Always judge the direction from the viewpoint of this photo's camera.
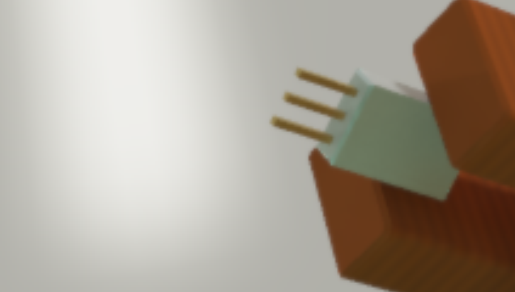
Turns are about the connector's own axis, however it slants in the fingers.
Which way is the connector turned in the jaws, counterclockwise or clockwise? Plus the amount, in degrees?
Counterclockwise, 23.2°
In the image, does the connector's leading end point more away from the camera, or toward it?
Toward
